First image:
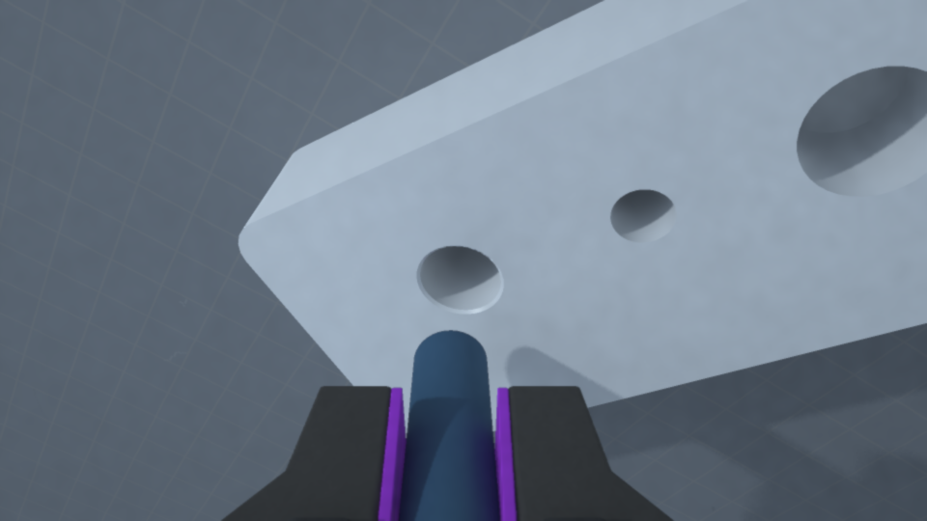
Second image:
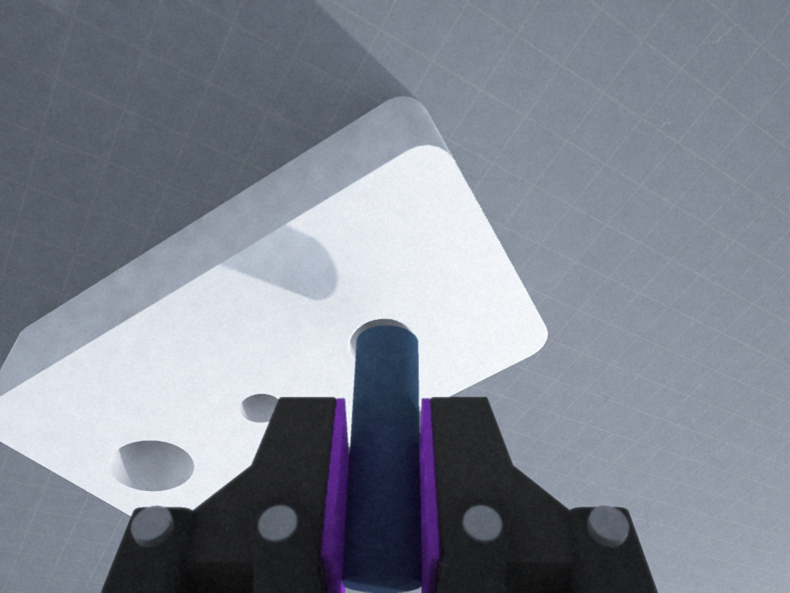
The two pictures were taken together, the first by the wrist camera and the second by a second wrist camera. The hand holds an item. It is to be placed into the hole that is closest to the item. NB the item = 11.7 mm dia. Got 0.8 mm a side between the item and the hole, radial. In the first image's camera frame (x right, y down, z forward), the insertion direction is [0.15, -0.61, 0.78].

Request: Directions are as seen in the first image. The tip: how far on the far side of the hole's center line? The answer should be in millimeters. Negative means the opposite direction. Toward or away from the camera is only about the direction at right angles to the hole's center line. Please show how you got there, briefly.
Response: The first image: tip at [450, 362], hole at [459, 281]
The second image: tip at [387, 343], hole at [381, 344]
Let g be the gap along the axis, d the offset away from the first image's camera, and s the offset to the right in the first image
s ≈ 1.5 mm
In the first image it looks 12.9 mm out along the axis: 0.65 g + 0.76 d - 0.01 s = 12.9
In the second image it looks 0.0 mm out along the axis: 0.68 g - 0.7 d - 0.22 s = 0.0
Solving: g = 9.6 mm, d = 8.8 mm
Answer: 8.8

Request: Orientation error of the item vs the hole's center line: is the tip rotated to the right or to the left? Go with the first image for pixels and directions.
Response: left

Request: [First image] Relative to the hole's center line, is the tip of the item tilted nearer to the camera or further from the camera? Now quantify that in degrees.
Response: further, 16°
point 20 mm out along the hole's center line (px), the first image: [438, 370]
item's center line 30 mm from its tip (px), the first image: [449, 490]
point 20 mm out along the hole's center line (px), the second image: [395, 417]
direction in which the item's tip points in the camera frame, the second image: [0.01, -0.79, 0.61]
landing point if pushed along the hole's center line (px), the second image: [380, 311]
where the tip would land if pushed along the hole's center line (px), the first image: [459, 321]
